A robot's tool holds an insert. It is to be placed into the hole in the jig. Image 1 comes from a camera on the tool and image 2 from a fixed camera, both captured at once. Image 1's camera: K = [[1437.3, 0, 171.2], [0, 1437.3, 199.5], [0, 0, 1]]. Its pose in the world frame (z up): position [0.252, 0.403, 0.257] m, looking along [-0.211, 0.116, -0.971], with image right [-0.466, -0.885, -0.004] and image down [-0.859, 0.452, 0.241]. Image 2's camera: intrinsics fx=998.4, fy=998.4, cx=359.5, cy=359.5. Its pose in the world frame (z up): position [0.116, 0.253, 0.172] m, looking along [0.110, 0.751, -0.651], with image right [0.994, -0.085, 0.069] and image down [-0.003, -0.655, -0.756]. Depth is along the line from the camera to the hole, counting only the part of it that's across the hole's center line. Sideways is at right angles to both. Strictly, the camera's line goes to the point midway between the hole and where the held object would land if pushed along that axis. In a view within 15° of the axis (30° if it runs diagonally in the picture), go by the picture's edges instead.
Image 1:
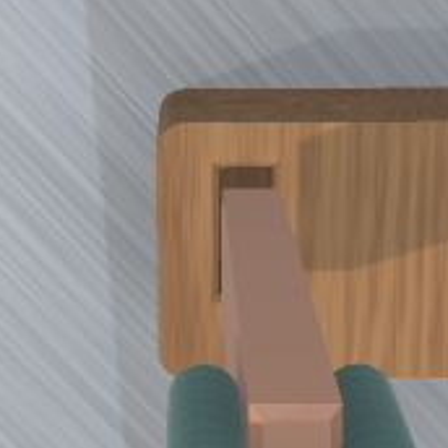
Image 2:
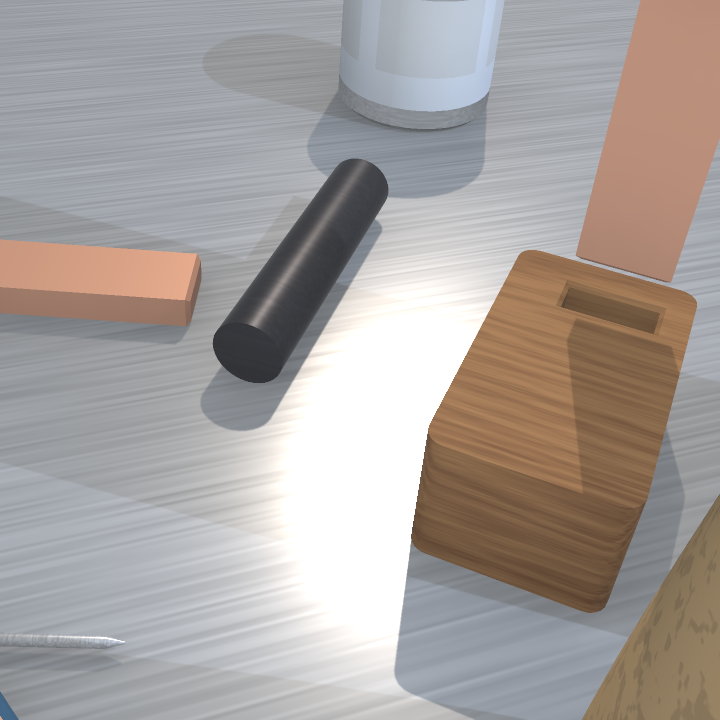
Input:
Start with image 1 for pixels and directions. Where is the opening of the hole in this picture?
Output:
x=246, y=233

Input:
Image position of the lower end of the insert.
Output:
x=250, y=253

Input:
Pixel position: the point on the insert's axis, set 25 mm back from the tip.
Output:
x=259, y=306

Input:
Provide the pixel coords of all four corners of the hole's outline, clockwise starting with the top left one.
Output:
x=218, y=168, x=275, y=168, x=273, y=296, x=218, y=296

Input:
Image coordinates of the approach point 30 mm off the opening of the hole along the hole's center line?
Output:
x=256, y=291

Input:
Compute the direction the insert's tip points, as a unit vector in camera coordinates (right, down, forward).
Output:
[0.00, -0.24, 0.97]

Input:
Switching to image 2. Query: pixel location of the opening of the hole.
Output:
x=611, y=307

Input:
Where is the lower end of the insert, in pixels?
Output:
x=625, y=262

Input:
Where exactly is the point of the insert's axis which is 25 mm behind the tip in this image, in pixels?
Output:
x=656, y=158

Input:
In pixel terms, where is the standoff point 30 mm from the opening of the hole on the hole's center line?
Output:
x=646, y=189

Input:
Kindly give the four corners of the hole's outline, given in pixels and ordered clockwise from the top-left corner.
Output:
x=570, y=283, x=661, y=309, x=654, y=331, x=561, y=304

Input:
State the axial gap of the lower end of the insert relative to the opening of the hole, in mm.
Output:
11.9

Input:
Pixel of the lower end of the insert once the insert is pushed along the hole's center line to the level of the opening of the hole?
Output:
x=612, y=307

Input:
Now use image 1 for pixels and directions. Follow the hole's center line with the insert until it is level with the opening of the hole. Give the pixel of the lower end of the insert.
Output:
x=246, y=232

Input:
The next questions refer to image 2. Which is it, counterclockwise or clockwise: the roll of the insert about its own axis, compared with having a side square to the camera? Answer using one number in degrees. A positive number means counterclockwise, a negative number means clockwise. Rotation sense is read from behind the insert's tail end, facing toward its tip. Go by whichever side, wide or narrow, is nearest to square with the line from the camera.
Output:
-2

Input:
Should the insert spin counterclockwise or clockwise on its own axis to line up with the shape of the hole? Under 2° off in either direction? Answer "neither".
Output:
neither

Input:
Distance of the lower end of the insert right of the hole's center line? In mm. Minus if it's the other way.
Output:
0.2

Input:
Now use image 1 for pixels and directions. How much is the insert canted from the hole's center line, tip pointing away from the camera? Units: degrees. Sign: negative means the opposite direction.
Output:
0
